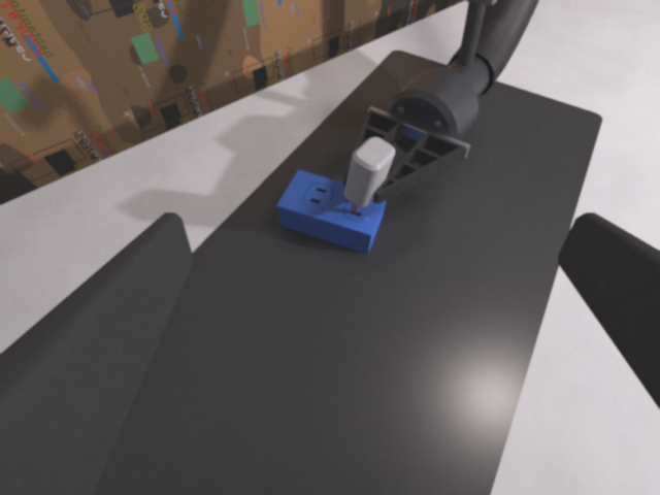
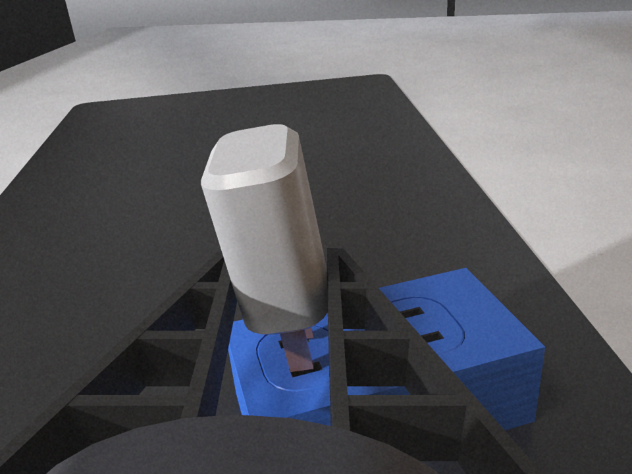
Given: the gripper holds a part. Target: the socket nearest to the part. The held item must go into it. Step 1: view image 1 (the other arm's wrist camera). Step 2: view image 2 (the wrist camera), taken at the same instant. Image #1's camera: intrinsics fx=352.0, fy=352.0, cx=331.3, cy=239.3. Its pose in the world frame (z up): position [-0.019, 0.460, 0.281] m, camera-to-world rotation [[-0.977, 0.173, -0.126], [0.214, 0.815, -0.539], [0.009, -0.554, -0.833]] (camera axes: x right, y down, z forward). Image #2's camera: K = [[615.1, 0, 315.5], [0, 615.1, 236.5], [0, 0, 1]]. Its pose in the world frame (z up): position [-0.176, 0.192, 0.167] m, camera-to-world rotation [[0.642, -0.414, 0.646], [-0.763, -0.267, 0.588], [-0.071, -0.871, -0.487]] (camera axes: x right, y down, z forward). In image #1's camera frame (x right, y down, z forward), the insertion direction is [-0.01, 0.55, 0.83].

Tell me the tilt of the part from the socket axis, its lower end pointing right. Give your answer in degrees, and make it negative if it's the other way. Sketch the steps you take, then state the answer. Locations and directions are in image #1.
Lower end at (358, 206)
50 mm back along its center line: (371, 164)
If it were straight, that would be at (363, 161)
The difference has a component of 8.0 px right
At about 1.43 px/mm, that's 8.0 / 1.43 = 5.6 mm
Its tail end leans asin(5.6 / 50) = 6° that way, so its lower end points left
So: -6

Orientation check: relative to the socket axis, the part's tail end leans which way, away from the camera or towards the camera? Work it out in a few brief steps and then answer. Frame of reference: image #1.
If it were straight, the part would be seen about 39° from end-on
It's seen about 38° from end-on
Its tail end leans 39 - 38 = 1° towards the camera, so its lower end points away from the camera
So: Towards

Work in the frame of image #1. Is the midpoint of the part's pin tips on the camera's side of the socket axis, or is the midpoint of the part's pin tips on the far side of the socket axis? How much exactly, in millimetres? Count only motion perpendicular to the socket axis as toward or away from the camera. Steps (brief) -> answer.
Image #1: lower end at (358, 206), socket at (358, 207)
Image #2: lower end at (302, 353), socket at (299, 354)
Let g be the gap along the axis, d the offset away from image #1's camera, and s the offset to the right in image #1
s ≈ -0.6 mm
In image #1 it looks 0.9 mm out along the axis: 0.63 g + 0.78 d = 0.9
In image #2 it looks 0.3 mm out along the axis: 0.77 g - 0.58 d - 0.27 s = 0.3
Solving: g = 0.7 mm, d = 0.6 mm
So: 0.6 mm to the far side

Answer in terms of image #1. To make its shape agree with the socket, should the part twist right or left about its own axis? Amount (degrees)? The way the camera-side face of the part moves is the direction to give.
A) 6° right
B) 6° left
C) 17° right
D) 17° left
C
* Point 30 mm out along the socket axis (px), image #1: (361, 182)
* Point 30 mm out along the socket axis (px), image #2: (289, 263)
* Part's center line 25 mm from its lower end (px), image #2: (283, 281)
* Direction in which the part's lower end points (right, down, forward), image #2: [0.18, 0.84, 0.51]
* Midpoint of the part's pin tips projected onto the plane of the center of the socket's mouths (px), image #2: (302, 355)
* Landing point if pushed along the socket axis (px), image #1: (358, 207)

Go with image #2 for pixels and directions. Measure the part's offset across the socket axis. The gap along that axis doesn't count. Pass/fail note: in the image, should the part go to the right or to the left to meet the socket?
To the left
